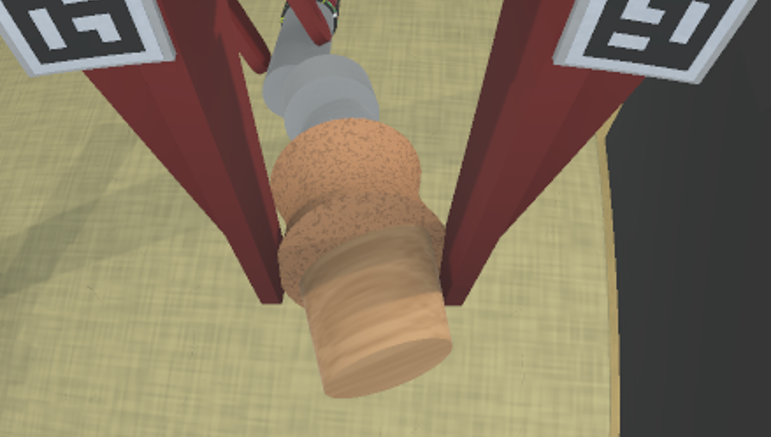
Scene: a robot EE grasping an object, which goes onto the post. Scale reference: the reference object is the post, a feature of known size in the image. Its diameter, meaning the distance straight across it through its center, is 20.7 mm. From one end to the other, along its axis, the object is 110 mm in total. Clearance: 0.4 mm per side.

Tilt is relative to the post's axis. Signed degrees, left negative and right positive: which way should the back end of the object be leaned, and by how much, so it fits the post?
-9°
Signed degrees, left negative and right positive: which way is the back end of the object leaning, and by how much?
+9°
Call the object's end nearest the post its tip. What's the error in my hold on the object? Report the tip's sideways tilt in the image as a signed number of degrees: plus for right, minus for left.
-9°
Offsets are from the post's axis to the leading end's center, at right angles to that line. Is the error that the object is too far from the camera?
No
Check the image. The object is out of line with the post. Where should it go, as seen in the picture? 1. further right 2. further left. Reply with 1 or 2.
2
